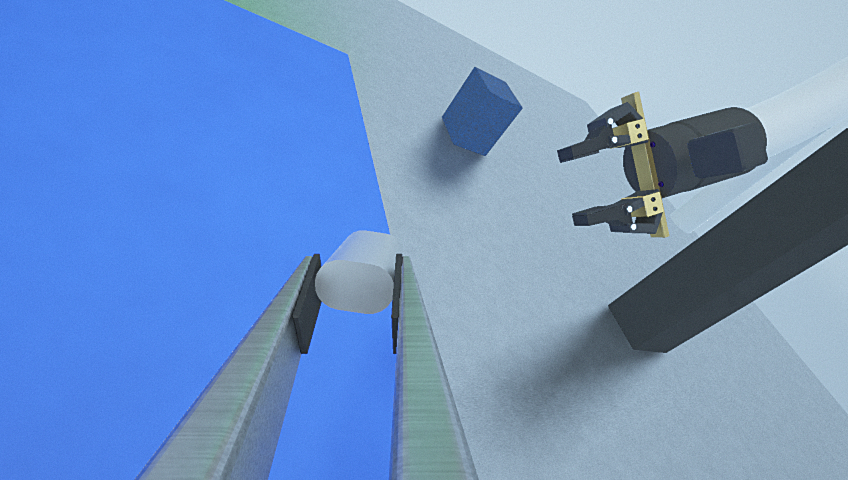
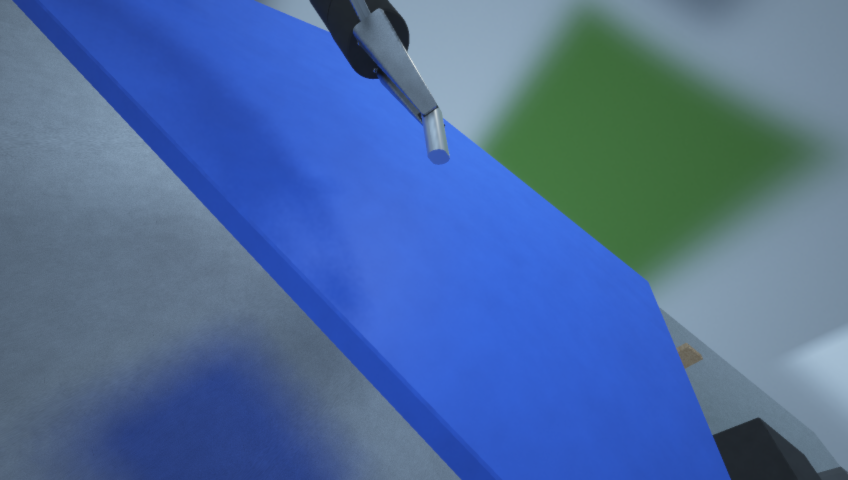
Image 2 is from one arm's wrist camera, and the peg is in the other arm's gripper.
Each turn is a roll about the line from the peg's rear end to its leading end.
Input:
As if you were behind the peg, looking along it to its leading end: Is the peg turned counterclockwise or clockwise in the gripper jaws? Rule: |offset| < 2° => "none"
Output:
clockwise

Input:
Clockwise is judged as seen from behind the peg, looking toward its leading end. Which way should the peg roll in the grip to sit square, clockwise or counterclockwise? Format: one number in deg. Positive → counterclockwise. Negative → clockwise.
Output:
9

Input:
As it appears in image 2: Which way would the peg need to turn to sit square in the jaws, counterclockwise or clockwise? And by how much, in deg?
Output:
clockwise, 9°

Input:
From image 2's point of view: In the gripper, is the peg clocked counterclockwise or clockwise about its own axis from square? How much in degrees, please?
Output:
counterclockwise, 9°
